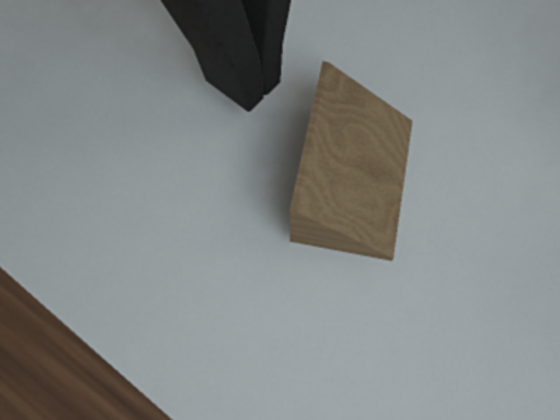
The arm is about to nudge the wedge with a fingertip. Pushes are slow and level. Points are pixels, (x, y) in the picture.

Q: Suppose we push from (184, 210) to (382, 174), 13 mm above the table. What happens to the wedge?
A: It slides, and turns counterclockwise by about 60° (seen from above).
